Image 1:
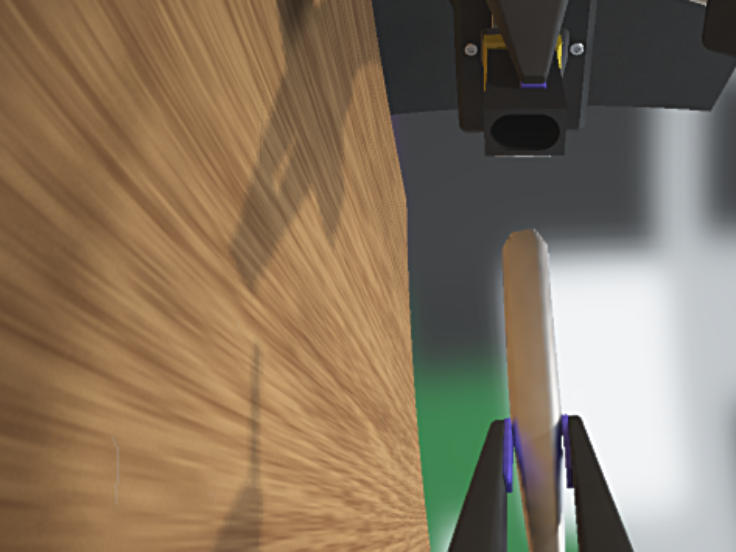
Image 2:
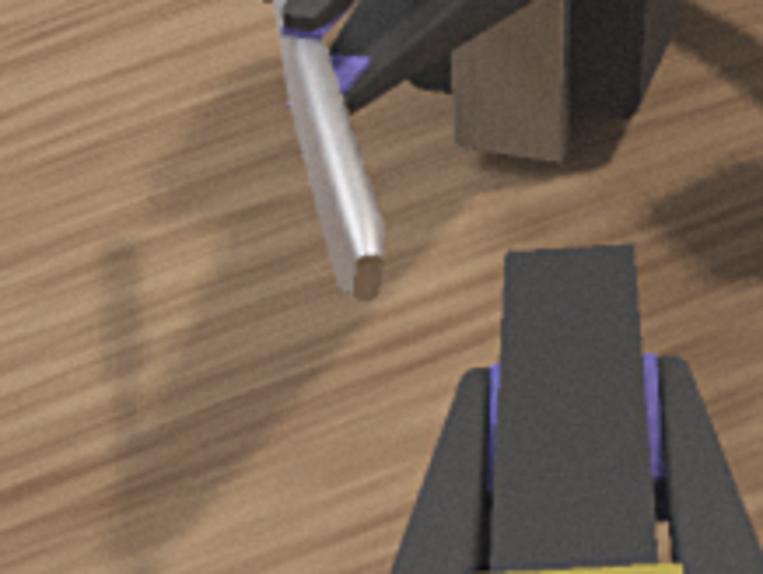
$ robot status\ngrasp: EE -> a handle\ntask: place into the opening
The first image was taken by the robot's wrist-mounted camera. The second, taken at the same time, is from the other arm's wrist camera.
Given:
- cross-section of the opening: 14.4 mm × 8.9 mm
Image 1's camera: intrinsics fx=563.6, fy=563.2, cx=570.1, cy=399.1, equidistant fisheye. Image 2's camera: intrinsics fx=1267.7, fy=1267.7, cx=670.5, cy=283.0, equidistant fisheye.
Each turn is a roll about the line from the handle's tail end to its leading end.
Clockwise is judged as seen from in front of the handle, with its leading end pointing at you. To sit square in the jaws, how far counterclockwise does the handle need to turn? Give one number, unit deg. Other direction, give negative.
10
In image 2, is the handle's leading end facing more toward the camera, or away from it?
toward
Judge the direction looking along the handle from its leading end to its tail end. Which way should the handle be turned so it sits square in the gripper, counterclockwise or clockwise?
counterclockwise
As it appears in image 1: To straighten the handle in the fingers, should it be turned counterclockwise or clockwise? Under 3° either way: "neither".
clockwise
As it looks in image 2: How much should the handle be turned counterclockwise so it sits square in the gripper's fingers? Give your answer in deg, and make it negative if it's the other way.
10
